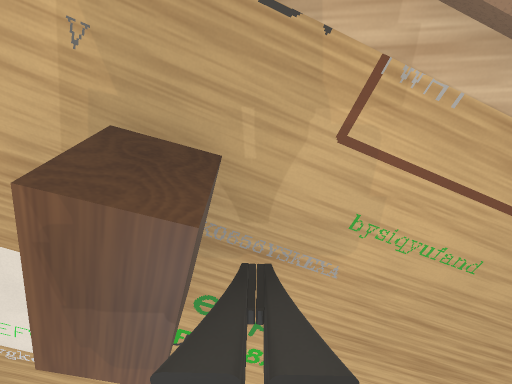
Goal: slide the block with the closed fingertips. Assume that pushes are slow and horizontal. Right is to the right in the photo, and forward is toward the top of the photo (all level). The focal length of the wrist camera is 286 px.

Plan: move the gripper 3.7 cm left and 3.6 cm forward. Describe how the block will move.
It slides, and turns counterclockwise by about 30° (seen from above).
